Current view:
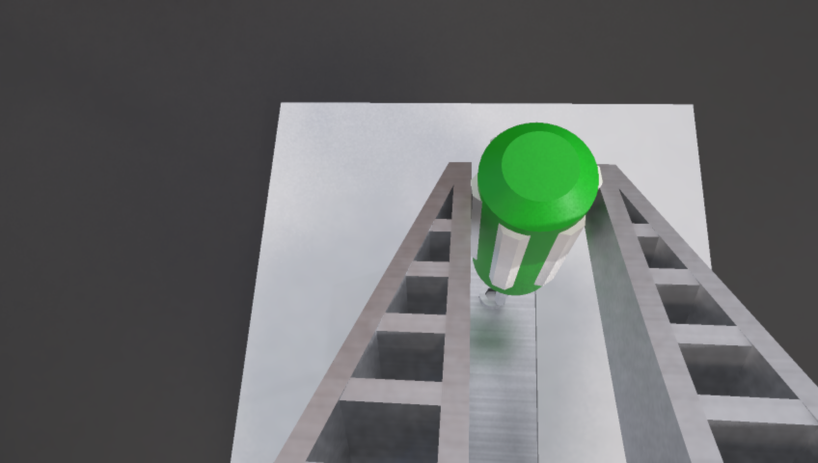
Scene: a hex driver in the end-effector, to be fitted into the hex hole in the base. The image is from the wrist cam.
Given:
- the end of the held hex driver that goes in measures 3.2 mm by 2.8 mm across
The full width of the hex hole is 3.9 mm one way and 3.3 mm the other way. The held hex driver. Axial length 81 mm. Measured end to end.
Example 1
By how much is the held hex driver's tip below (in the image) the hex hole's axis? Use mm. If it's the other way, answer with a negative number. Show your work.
Tip at (500, 299), hex hole at (492, 294)
Gap along the axis ≈ 1.3 mm
Pushed straight in, it lands at (500, 301)
Its miss has a component of 7.1 px down in the image
Scale that way ≈ 3.76 px/mm
Offset = 7.1 / 3.76 = 1.9 mm
=> 1.9
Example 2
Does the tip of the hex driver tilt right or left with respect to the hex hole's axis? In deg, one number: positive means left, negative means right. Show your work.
Tip at (500, 299)
50 mm back along its center line: (518, 240)
If it were straight, that would be at (518, 240)
The difference has a component of 0.3 px left
At about 5.65 px/mm, that's 0.3 / 5.65 = 0.1 mm
Its top leans asin(0.1 / 50) = 0° that way
=> 0
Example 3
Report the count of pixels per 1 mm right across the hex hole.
3.8
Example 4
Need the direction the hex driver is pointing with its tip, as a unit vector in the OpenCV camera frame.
[0.08, 0.32, 0.94]
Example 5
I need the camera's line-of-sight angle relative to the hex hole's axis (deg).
13°
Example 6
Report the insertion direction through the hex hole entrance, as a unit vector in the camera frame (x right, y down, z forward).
[0.08, 0.32, 0.94]
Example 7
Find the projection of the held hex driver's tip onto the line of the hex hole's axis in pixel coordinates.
(492, 292)
